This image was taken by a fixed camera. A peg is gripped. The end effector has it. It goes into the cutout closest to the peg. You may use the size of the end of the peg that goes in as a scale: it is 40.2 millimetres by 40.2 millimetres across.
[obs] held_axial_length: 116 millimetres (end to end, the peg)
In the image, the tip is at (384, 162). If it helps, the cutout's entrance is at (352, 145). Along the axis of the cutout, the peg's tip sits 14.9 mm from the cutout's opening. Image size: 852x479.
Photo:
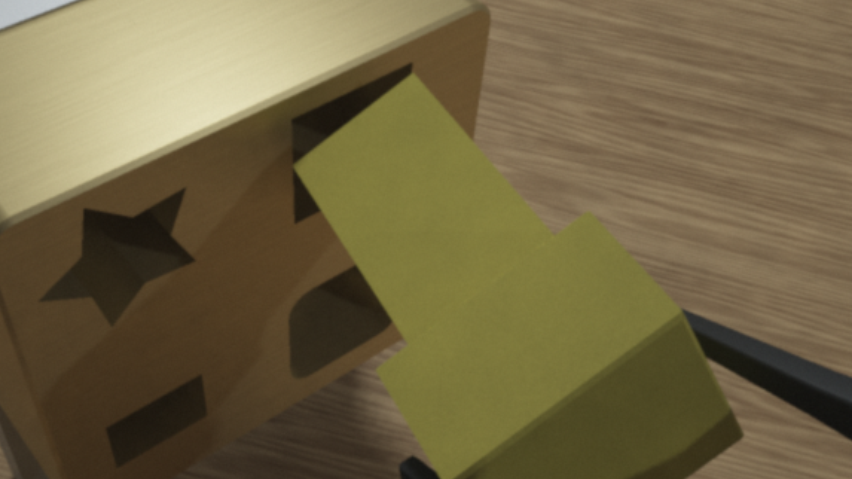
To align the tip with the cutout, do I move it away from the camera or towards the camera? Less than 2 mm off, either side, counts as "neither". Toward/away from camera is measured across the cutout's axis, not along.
away

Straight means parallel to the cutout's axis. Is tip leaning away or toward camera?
away

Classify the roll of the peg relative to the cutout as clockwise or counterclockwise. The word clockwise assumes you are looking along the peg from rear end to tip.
counterclockwise

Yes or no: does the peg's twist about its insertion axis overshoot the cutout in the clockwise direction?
No

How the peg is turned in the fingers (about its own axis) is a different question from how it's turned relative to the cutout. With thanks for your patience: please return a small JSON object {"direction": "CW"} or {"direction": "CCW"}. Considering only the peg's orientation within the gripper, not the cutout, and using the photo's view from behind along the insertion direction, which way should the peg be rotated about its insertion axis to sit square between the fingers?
{"direction": "CW"}

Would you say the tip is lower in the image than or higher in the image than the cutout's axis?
higher

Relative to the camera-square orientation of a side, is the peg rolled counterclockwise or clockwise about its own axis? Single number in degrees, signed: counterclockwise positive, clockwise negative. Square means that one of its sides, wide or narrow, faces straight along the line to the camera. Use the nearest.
0

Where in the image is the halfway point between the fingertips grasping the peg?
(536, 383)

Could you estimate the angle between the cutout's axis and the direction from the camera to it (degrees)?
55°

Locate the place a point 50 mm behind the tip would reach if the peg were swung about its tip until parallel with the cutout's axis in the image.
(503, 274)

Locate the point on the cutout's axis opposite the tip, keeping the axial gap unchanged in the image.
(383, 175)

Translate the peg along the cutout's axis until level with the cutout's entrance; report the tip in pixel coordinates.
(352, 132)

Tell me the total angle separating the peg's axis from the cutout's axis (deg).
17°
